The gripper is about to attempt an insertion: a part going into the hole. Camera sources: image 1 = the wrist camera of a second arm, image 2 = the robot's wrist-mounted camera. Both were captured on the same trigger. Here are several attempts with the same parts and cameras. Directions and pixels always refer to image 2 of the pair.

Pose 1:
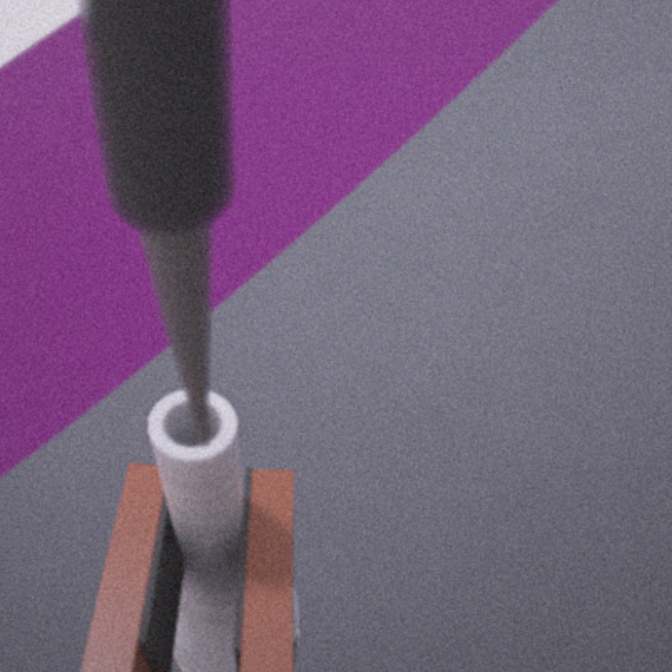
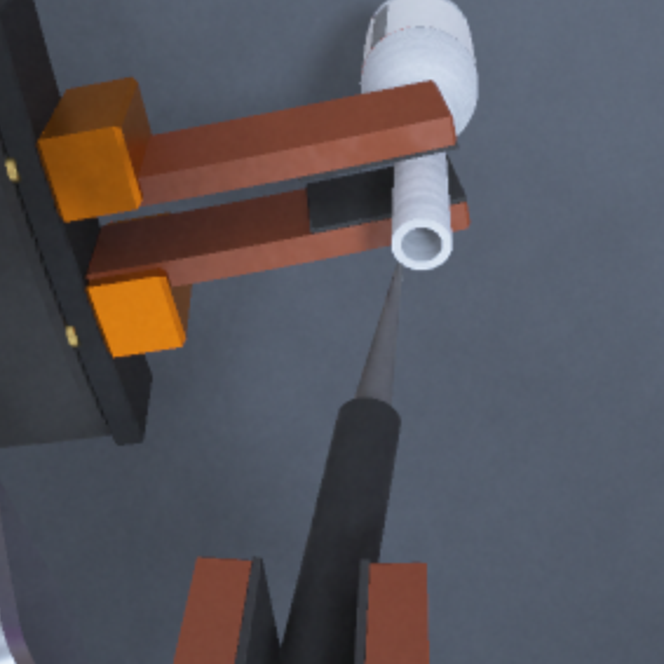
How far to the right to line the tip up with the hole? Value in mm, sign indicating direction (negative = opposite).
3.3
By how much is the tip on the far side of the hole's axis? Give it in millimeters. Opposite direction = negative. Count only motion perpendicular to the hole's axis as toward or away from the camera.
2.4
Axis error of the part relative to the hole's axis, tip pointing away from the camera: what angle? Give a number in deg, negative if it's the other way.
-2
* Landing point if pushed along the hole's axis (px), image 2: (399, 257)
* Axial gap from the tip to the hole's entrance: 2.0 mm

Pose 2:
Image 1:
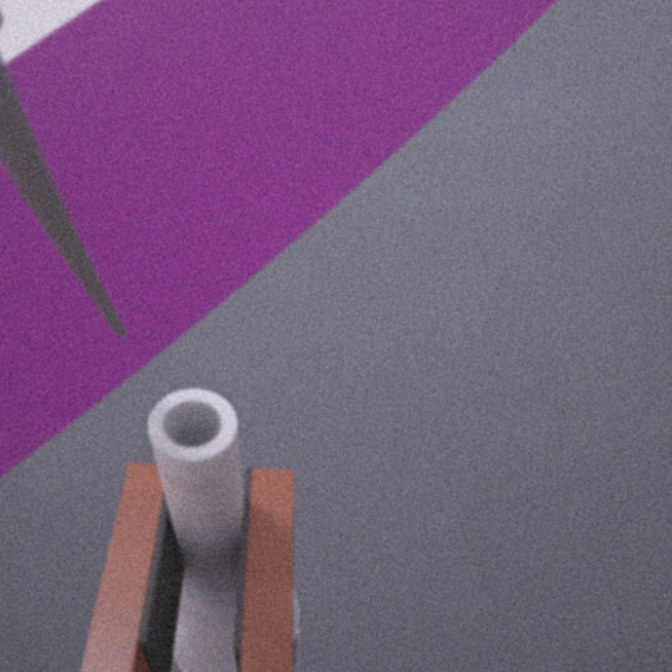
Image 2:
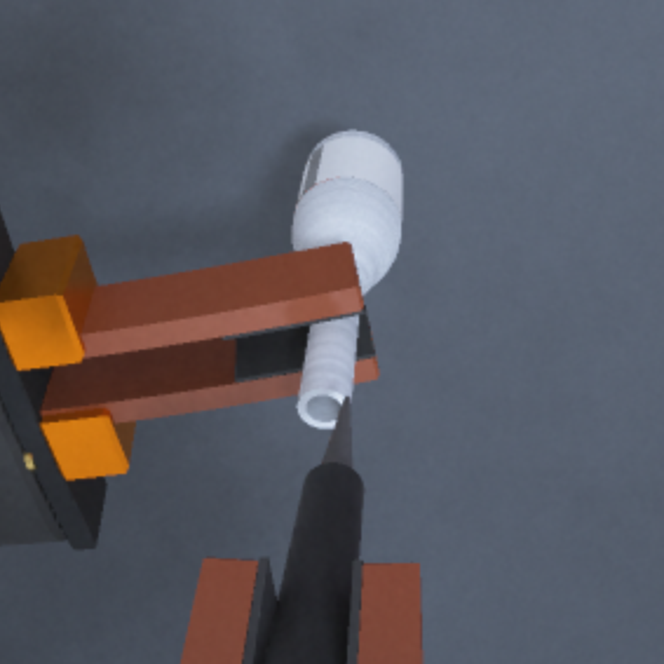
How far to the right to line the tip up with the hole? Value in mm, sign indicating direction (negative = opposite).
-3.7
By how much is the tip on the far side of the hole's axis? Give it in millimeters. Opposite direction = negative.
-8.8
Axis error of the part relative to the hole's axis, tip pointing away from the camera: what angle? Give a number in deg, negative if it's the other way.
19
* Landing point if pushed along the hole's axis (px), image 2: (349, 372)
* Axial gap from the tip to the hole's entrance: 7.0 mm
